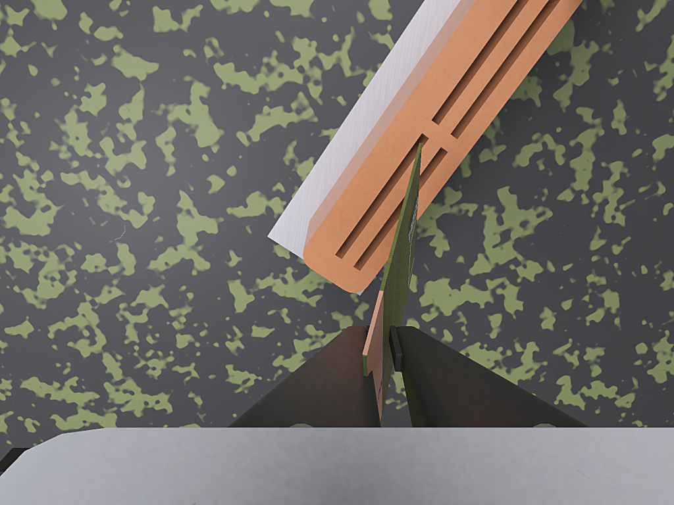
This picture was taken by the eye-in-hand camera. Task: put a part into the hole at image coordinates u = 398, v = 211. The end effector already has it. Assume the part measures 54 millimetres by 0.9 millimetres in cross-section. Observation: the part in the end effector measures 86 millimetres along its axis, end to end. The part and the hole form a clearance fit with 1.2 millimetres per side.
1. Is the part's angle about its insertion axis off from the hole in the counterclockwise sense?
Yes.

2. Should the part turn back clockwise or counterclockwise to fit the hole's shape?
clockwise

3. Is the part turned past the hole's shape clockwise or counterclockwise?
counterclockwise

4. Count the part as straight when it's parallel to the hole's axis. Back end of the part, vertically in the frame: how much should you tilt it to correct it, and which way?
24°, up

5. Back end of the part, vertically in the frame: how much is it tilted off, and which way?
24°, down

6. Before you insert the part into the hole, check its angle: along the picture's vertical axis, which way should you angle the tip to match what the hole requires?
Down

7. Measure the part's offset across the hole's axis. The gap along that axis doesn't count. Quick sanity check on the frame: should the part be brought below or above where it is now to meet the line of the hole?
Below

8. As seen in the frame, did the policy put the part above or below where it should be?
Above

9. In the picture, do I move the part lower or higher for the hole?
Move it lower in the picture.

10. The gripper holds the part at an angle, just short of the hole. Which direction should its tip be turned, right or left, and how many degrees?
Left, 15 degrees

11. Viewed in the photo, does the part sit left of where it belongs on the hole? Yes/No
No

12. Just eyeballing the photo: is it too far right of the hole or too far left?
It's too far right.

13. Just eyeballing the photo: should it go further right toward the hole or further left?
It should go further left.
